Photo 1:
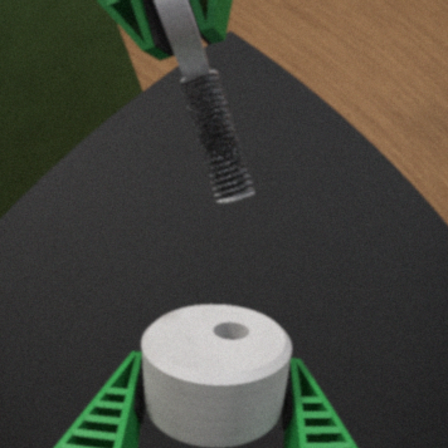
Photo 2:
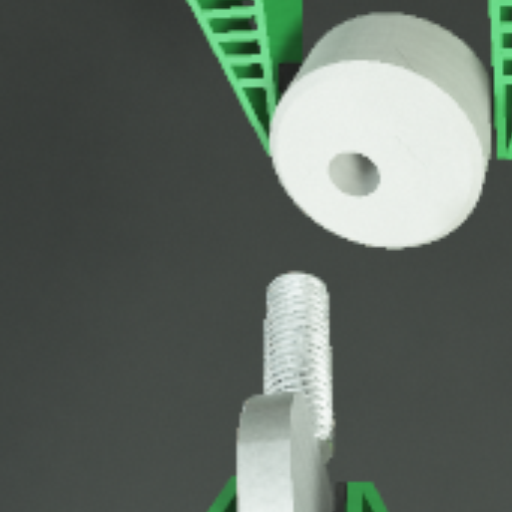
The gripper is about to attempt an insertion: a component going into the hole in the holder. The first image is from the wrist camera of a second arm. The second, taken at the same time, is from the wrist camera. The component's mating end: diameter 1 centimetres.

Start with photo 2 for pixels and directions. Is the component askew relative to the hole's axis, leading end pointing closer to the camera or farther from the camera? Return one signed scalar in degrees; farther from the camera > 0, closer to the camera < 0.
5

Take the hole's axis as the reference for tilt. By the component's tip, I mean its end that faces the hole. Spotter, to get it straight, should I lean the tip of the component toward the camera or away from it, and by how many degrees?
Toward the camera, 5°

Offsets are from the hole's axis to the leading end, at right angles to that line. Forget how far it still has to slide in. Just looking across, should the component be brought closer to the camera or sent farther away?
farther away

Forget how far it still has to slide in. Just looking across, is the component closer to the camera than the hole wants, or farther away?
closer

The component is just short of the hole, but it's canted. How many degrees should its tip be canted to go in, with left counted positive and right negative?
-17°

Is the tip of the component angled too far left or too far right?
Too far left
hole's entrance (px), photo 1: (231, 330)
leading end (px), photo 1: (236, 198)
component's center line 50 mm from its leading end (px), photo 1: (175, 11)
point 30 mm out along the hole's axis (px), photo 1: (236, 225)
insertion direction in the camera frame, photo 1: [0.00, 0.91, 0.42]
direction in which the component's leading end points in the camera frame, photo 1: [0.29, 0.91, 0.30]
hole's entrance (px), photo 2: (353, 174)
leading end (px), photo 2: (296, 294)
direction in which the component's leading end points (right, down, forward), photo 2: [0.06, -0.72, 0.69]
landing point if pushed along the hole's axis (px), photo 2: (354, 166)
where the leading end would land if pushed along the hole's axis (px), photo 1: (229, 333)

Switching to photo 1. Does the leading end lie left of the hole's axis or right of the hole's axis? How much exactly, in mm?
left, 0.3 mm
